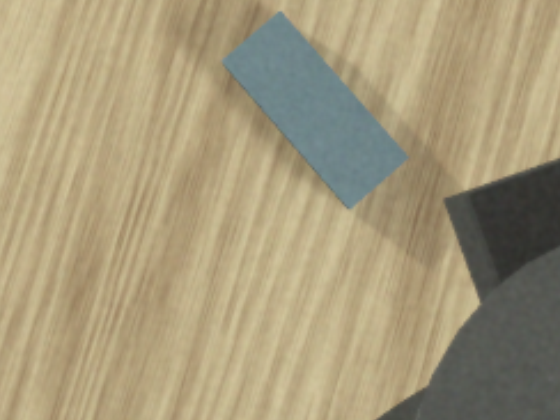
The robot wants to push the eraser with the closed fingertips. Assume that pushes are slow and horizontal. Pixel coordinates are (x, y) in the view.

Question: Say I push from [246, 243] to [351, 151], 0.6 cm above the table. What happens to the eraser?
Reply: It slides, and turns counterclockwise by about 35° (seen from above).
